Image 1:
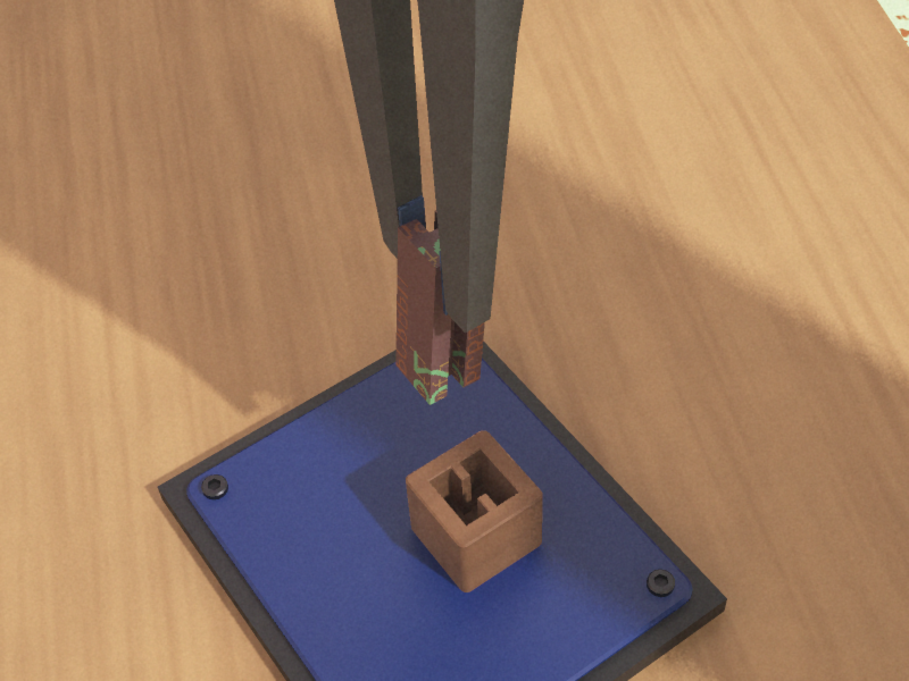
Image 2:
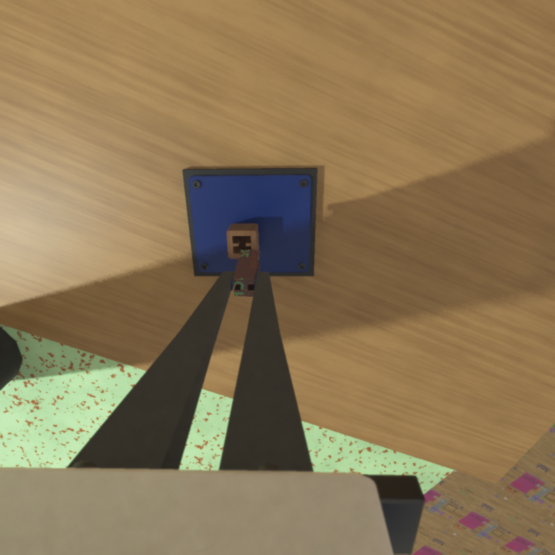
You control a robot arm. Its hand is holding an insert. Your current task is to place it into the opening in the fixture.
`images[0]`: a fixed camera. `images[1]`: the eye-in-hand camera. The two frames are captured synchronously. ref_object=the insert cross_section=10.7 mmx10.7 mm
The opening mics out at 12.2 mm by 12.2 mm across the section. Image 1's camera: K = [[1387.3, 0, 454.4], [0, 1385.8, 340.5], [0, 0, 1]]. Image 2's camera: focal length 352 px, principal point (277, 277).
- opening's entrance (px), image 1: (473, 486)
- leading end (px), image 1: (437, 372)
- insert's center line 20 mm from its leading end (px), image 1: (441, 295)
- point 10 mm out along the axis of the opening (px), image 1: (472, 456)
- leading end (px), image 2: (250, 258)
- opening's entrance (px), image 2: (242, 244)
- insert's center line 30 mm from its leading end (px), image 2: (245, 283)
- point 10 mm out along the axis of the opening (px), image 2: (240, 249)
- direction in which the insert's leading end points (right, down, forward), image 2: [0.02, -0.48, 0.88]
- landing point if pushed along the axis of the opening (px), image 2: (254, 243)
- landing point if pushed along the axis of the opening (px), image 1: (444, 460)
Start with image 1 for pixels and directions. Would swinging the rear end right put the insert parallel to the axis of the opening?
no
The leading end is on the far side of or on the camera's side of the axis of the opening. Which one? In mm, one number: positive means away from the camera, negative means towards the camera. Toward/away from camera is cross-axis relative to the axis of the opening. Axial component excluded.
6.3
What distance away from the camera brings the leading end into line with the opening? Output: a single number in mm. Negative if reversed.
-6.3
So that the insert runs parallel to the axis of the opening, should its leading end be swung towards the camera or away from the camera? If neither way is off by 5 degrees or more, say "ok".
ok
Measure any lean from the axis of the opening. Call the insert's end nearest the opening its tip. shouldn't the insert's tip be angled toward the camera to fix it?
no
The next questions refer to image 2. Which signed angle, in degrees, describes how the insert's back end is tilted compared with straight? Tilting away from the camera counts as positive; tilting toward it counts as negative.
+5°
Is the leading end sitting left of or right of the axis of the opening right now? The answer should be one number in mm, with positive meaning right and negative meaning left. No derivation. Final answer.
7.4
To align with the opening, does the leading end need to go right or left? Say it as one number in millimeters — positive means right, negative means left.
-7.4
